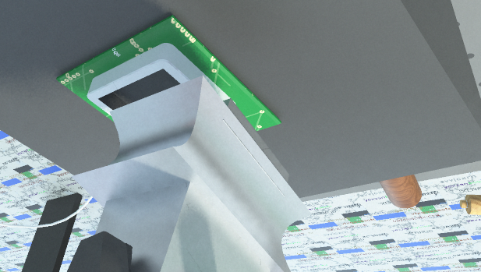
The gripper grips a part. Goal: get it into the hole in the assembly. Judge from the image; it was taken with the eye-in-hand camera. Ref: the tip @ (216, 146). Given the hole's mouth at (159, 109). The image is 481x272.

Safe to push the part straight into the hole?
Not yet. Tilt the part's back end 9.3° right and 7.5° farther from the camera, pivoting on its tip. Shift the part 0.0203 m left and 0.0159 m farther from the camera. Then slide it straight in.
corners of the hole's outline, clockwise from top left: (97, 98), (163, 68), (222, 120), (157, 143)
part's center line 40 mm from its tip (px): (176, 268)
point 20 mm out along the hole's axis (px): (148, 158)
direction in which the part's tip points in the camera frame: [0.30, -0.63, 0.71]
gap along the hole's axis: 0.0210 m
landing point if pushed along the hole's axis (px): (223, 92)
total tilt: 11.9°
